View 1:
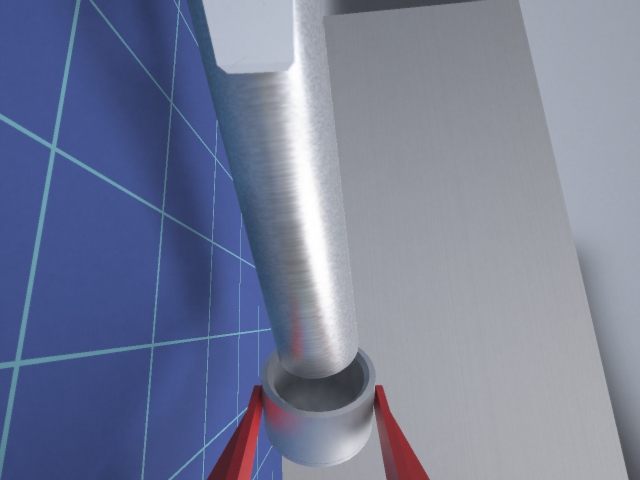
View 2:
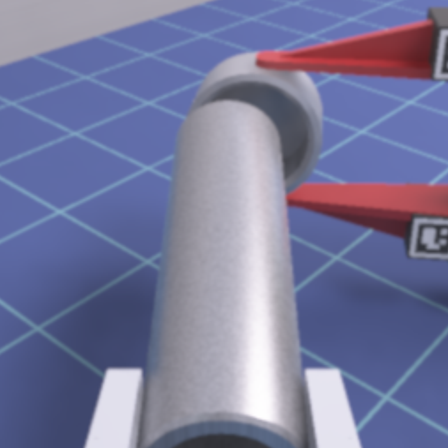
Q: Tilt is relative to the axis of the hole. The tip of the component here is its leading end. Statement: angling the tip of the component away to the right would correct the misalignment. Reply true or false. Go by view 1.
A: false
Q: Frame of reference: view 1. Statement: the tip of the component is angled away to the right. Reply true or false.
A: true
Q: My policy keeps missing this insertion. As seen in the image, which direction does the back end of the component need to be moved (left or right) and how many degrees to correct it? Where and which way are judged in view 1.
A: Right, 7.8 degrees
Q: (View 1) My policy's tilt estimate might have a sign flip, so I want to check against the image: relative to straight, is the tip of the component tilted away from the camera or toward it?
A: The tip is tilted away from the camera.
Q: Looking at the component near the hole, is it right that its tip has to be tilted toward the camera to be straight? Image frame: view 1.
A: Yes
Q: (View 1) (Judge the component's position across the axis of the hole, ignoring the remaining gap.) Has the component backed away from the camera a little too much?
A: Yes
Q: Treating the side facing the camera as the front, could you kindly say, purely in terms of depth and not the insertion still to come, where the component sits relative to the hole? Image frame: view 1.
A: Behind it
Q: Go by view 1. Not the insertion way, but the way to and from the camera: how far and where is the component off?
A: 7.4 mm too far from the camera
